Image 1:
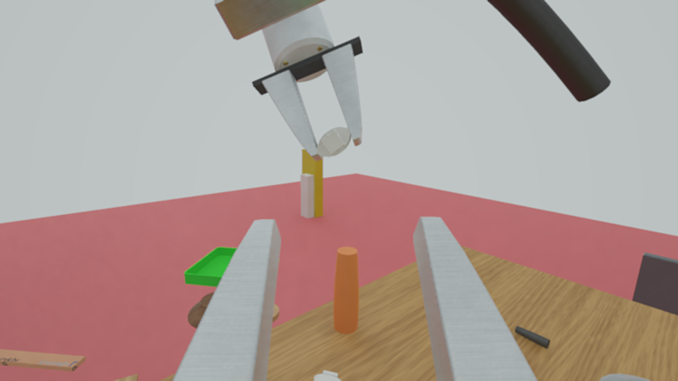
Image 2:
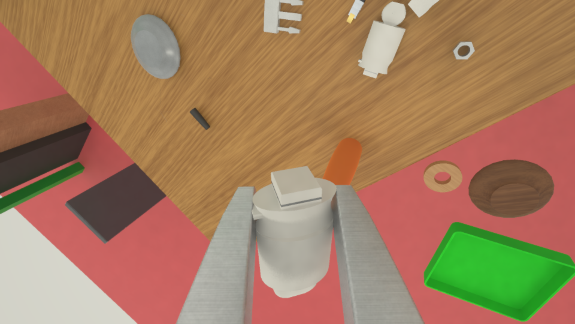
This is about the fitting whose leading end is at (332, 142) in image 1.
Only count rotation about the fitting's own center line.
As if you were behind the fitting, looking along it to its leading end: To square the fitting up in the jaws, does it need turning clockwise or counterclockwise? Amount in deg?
Counterclockwise, 16°

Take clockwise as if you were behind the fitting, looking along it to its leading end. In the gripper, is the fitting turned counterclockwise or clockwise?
Clockwise
